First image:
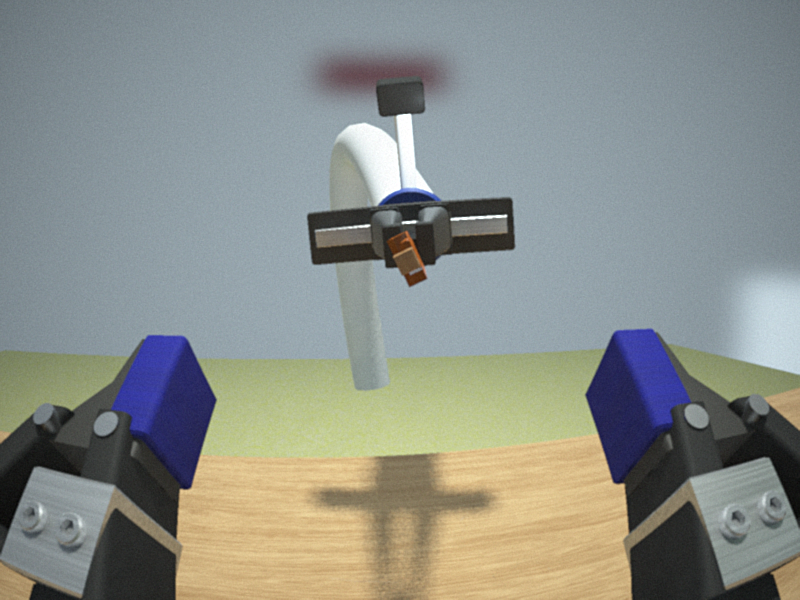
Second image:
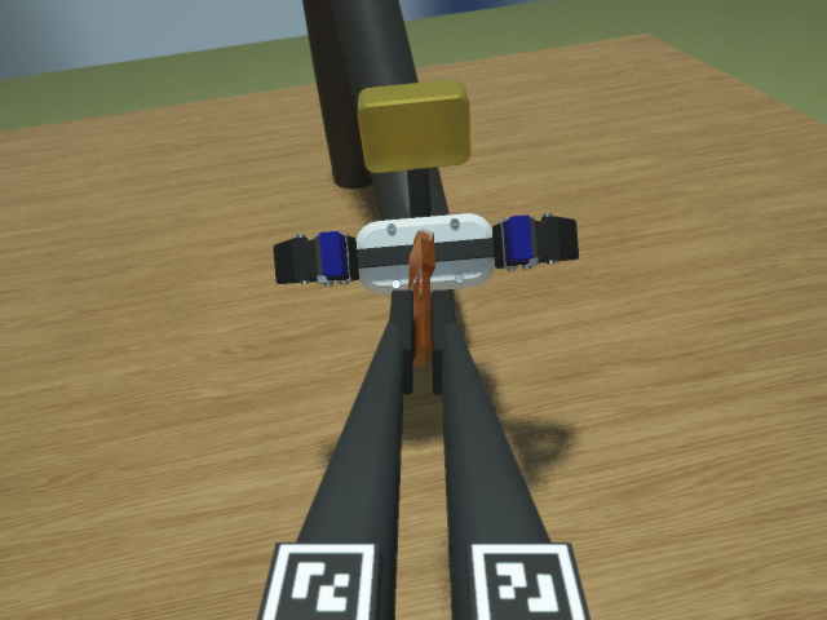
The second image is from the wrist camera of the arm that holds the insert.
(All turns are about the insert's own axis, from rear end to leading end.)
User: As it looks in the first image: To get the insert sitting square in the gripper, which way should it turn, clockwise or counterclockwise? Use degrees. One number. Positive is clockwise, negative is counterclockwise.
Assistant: 21.3
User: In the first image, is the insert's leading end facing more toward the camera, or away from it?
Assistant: Toward
